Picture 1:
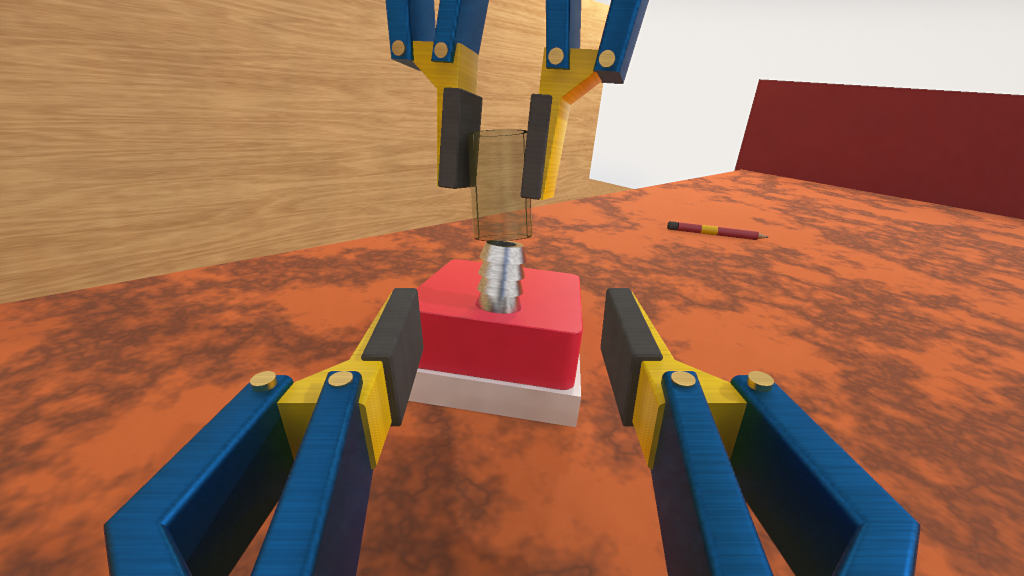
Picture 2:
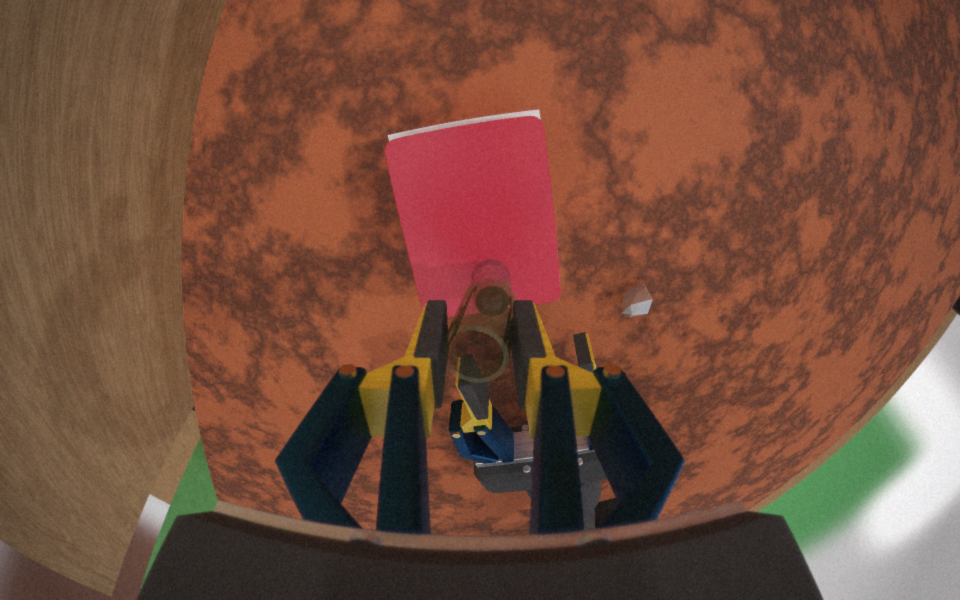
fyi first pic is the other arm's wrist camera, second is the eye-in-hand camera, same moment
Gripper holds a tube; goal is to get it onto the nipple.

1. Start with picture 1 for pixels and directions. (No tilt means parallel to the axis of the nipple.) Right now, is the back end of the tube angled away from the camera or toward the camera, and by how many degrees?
Away from the camera, 3 degrees

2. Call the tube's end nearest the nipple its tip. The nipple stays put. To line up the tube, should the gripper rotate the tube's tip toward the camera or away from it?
Rotate the tip 3° away from the camera.

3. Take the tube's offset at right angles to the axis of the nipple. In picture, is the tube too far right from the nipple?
No

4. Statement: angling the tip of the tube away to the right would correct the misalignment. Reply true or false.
false

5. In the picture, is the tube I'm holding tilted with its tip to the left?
No

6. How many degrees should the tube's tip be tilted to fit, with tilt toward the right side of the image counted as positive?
-8°
